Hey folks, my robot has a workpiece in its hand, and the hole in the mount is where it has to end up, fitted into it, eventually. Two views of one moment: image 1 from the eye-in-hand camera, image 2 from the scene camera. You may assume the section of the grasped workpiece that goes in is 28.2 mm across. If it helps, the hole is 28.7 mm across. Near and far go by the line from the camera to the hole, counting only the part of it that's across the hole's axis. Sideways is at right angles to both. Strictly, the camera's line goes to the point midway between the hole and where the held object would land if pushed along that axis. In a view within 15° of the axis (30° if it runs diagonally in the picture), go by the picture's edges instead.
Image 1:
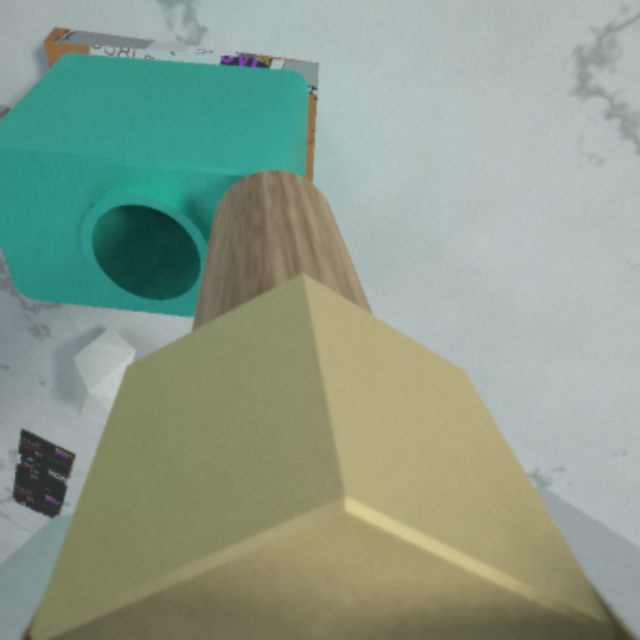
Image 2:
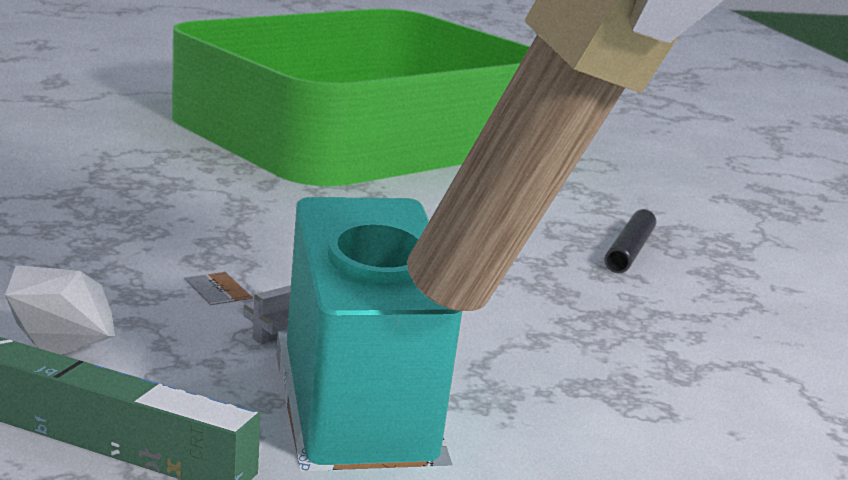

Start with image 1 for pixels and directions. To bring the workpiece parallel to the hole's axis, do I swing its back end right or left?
Left
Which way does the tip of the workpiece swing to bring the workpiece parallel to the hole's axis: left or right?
Right
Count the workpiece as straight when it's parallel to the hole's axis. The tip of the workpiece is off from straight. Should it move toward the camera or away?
toward
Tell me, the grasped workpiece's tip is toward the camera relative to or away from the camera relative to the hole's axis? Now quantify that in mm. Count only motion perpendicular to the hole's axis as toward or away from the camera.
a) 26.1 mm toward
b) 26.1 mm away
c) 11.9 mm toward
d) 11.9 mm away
a
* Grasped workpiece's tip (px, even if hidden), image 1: (273, 232)
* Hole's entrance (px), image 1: (146, 255)
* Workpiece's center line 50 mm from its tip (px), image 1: (281, 315)
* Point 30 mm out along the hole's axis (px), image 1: (109, 330)
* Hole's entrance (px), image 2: (380, 245)
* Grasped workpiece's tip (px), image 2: (445, 283)
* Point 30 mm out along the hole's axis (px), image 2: (389, 164)
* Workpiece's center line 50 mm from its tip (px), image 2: (521, 159)
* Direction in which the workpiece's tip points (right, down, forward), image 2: [-0.43, 0.73, 0.53]
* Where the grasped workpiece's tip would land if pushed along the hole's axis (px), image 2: (443, 300)
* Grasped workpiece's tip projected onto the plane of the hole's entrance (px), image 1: (277, 217)
